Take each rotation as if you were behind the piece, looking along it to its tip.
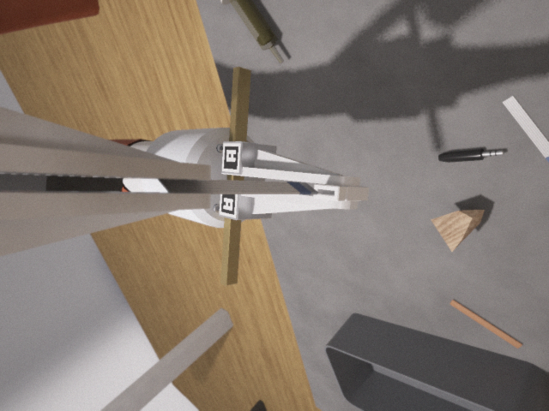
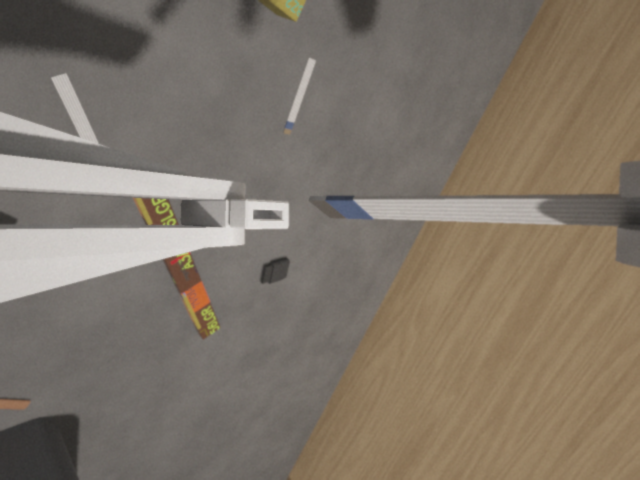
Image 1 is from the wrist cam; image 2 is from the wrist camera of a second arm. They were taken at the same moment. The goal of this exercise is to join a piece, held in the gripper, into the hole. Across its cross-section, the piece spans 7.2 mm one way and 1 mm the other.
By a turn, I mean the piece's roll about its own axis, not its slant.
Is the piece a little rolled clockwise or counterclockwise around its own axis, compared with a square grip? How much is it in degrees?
29.7 degrees clockwise

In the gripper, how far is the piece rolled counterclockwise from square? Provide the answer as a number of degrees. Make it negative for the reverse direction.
-29.7
